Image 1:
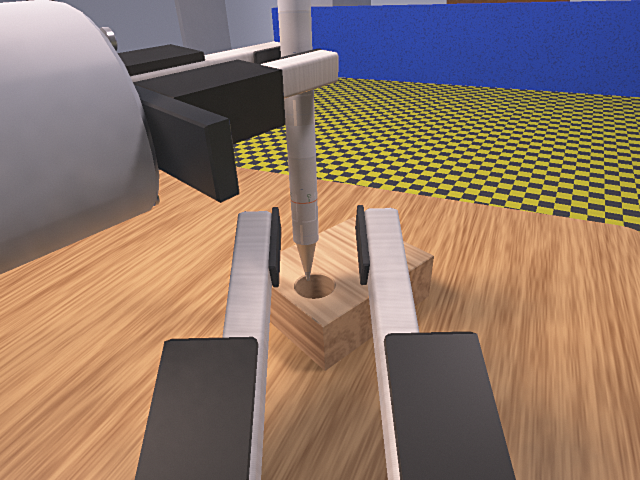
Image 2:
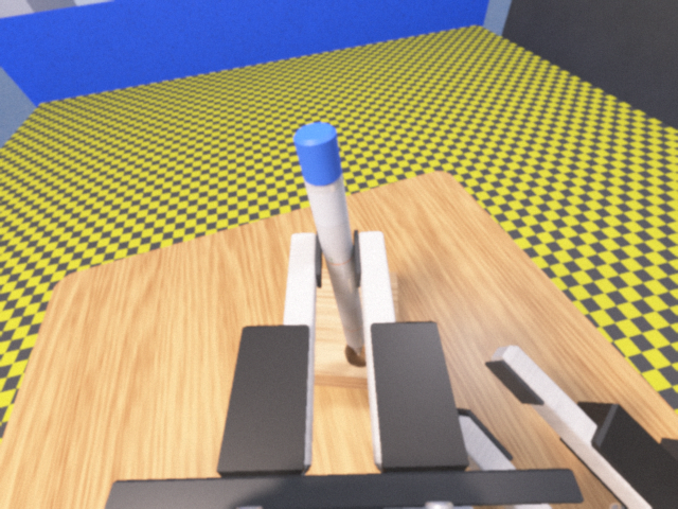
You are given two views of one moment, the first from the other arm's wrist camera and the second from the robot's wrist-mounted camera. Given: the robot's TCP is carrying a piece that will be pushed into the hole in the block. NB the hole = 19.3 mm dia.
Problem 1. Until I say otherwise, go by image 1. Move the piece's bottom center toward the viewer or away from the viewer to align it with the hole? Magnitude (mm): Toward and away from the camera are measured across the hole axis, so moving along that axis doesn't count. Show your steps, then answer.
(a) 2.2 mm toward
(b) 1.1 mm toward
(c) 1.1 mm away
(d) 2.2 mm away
Image 1: bottom at (308, 280), hole at (314, 285)
Image 2: bottom at (359, 354), hole at (360, 351)
Let g be the gap along the axis, d the offset away from image 1's camera, and s the offset to the right in image 1
s ≈ -3.1 mm
In image 1 it looks 2.5 mm out along the axis: 0.79 g + 0.62 d + 0.01 s = 2.5
In image 2 it looks -0.6 mm across the axis (right is positive): -0.71 d + 0.7 s = -0.6
Solving: g = 4.9 mm, d = -2.2 mm
Answer: d
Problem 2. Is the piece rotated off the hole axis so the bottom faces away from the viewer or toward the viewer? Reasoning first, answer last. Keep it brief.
If it were straight, the piece would be seen about 53° from end-on
It's seen about 58° from end-on
Its tail end leans 58 - 53 = 5° away from the viewer, so its bottom points toward the viewer
Answer: toward
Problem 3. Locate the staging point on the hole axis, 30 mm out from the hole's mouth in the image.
(311, 232)
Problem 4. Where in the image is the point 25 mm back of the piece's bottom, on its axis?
(305, 232)
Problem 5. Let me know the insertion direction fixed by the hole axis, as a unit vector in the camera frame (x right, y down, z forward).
[0.04, 0.85, 0.53]
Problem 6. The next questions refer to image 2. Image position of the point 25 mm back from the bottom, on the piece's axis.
(355, 335)
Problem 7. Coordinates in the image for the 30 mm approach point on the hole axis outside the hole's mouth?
(358, 332)
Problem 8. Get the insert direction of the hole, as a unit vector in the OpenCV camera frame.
[0.08, 0.61, 0.78]
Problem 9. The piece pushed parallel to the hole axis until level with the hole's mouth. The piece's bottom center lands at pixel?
(359, 357)
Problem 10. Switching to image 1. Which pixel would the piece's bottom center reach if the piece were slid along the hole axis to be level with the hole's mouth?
(308, 288)
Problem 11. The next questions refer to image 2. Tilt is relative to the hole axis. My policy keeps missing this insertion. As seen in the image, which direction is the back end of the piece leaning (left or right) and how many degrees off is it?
Left, 3 degrees
